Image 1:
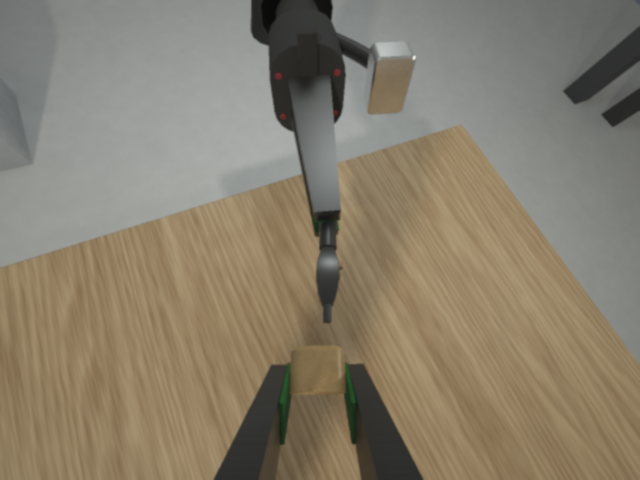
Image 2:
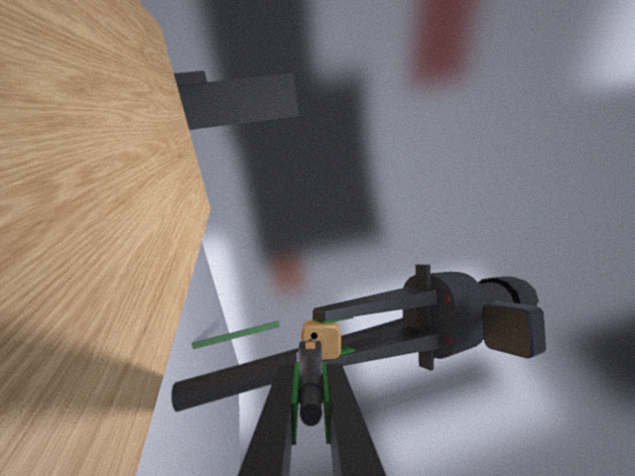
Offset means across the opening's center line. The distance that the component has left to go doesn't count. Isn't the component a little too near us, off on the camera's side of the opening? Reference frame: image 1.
No
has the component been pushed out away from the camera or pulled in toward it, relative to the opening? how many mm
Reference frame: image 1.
pushed out away from the camera, 2 mm
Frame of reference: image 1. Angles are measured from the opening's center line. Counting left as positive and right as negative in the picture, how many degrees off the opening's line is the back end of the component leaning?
-2°
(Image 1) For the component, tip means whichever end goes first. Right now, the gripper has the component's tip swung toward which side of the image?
Left
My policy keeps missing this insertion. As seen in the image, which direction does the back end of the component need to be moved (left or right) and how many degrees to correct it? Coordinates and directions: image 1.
Left, 2 degrees
